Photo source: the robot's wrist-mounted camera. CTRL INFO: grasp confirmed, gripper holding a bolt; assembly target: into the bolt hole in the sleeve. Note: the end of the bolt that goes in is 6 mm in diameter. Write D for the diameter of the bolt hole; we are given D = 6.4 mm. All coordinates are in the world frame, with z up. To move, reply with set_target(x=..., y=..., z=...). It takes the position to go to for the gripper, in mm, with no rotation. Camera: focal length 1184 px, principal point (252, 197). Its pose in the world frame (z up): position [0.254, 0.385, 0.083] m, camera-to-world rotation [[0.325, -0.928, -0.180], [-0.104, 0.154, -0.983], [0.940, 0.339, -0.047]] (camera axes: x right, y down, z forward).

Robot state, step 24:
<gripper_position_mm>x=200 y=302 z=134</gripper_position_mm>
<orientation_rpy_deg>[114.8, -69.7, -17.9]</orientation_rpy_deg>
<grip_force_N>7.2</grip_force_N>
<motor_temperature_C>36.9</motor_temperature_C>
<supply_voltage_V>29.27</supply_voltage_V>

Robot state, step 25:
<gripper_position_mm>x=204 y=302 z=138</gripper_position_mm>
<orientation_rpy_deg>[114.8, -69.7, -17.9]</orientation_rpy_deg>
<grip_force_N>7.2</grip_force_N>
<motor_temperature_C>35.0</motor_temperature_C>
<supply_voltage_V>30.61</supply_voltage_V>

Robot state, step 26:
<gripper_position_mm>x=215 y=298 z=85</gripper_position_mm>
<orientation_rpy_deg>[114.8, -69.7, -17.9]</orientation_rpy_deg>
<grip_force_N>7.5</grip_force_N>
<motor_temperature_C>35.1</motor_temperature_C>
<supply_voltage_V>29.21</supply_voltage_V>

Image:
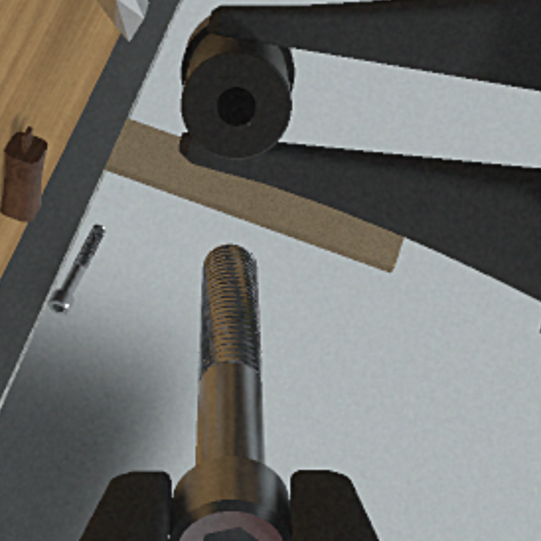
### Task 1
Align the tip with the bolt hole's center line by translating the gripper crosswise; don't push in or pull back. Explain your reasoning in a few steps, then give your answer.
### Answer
Now at x=215 y=298 z=85
Move by x=3 y=0 z=-1
x: 215 + 3 = 218
y: 298 + 0 = 298
z: 85 - 1 = 84
=> set_target(x=218, y=298, z=84)

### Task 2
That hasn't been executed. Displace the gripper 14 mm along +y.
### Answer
set_target(x=215, y=312, z=85)

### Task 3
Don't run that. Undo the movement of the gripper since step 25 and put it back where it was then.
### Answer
set_target(x=204, y=302, z=138)
